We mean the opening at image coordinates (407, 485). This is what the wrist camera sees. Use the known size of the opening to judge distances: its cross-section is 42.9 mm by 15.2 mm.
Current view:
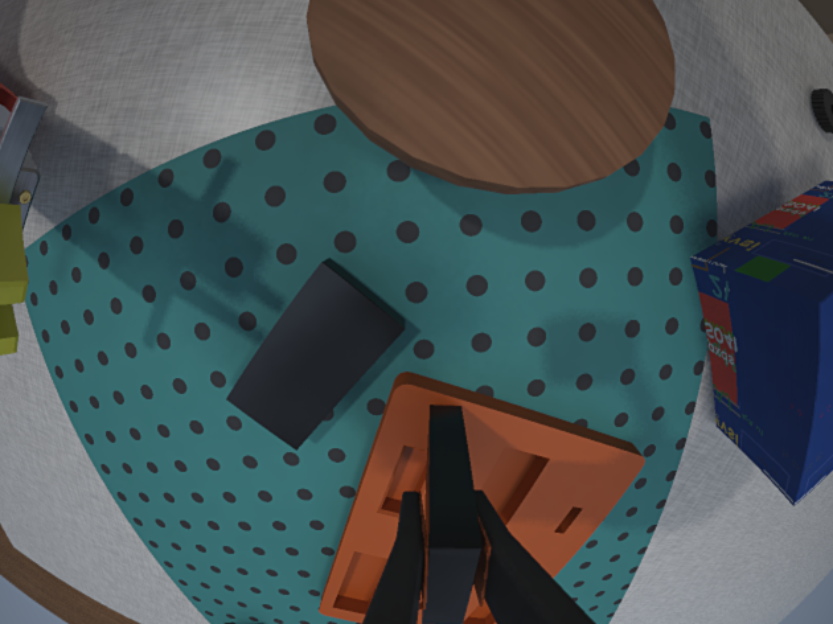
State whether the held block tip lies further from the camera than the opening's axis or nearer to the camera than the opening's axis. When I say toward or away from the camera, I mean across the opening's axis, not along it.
Nearer

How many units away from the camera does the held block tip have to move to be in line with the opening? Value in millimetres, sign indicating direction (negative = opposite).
23.8

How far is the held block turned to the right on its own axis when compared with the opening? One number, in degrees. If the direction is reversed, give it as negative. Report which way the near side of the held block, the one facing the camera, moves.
-17.5

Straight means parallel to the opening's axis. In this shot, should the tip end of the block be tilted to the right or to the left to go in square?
It should be tilted to the left.

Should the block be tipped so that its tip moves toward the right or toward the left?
Its tip should move toward the left.
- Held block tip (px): (442, 445)
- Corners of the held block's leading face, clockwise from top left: (429, 404), (461, 405), (454, 480), (425, 479)
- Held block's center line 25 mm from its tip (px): (444, 480)
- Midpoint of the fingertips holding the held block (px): (442, 517)
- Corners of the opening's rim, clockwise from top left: (406, 448), (437, 456), (408, 517), (380, 511)
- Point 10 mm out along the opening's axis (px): (407, 499)
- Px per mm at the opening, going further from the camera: 1.5
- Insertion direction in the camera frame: [0.03, -0.46, 0.89]
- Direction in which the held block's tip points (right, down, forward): [0.07, -0.45, 0.89]
